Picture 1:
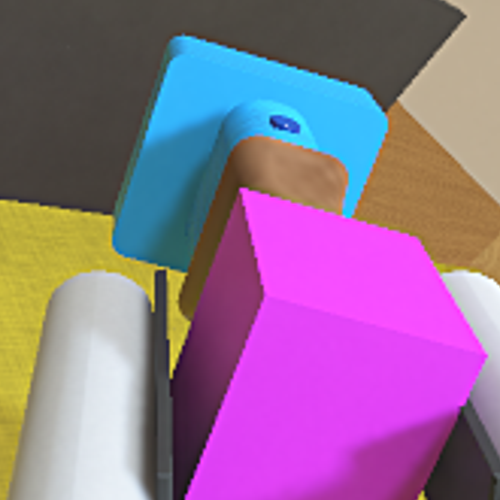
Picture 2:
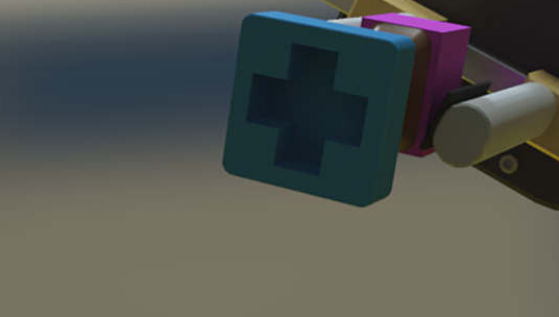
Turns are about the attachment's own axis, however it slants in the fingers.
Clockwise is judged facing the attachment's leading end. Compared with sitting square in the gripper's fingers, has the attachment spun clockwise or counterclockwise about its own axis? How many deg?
17° counterclockwise
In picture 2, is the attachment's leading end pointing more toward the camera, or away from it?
toward
